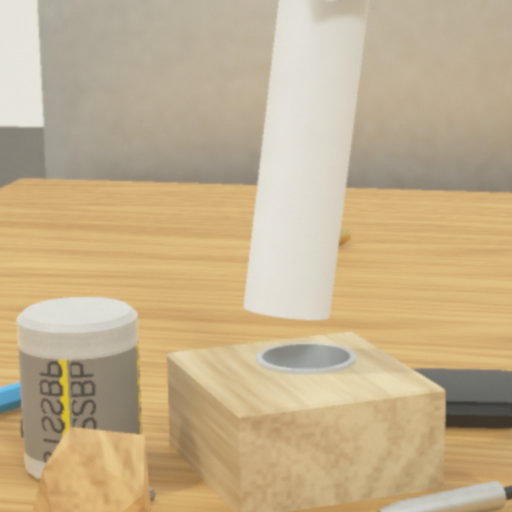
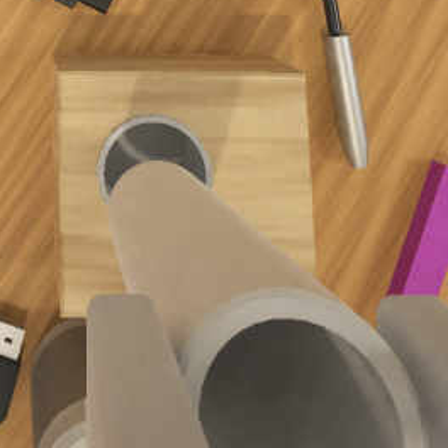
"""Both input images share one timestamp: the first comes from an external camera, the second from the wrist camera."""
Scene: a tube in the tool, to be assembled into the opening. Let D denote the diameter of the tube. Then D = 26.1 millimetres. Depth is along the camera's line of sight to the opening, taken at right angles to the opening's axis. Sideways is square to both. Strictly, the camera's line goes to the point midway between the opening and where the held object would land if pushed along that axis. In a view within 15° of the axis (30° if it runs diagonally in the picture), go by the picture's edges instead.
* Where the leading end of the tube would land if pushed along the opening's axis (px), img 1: x=287, y=356
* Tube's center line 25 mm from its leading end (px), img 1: x=296, y=229
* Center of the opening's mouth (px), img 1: x=306, y=356
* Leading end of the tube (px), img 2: x=161, y=218
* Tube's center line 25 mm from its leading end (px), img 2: x=177, y=242
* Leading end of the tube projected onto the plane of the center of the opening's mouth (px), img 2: x=150, y=197
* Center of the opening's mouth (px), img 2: x=154, y=175

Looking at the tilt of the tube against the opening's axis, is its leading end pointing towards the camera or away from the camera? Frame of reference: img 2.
Away

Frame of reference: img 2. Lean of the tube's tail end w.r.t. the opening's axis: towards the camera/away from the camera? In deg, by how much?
10 deg towards
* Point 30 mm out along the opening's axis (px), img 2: x=181, y=218

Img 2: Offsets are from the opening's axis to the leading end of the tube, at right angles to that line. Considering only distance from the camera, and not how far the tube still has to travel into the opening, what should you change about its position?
Move it closer to the camera
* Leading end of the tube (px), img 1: x=286, y=311

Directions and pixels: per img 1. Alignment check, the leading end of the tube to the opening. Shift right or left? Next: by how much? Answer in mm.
5.8 mm right

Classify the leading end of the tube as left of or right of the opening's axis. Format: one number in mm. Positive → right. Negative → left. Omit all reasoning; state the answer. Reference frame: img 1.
-5.8
